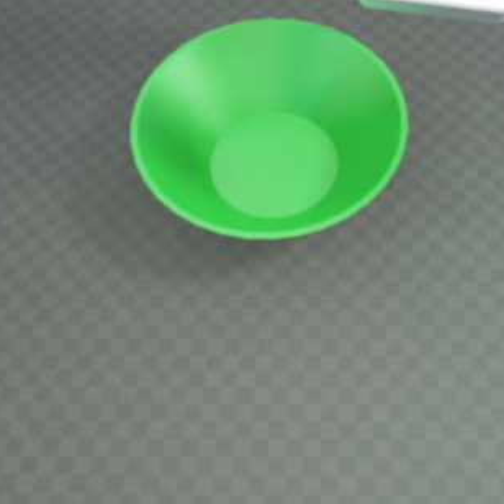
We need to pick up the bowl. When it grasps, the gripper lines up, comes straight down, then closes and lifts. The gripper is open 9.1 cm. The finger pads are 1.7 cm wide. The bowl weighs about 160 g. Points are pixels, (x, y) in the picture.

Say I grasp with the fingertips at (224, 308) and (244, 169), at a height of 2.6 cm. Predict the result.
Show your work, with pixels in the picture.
Way in: clear.
The fingers overlap it by 2.5 cm from their tips.
Width at the pads: 2.5 cm
Once gripped, the pads press on it about 25° from head-on.
Weight: about 160 g
Center of mass: (272, 147), 7.1 cm horizontally from the middle of where it's gripped
That's more twist than the pads can resist.
Answer: It swings in the fingers, since they grip too far from its center of mass.
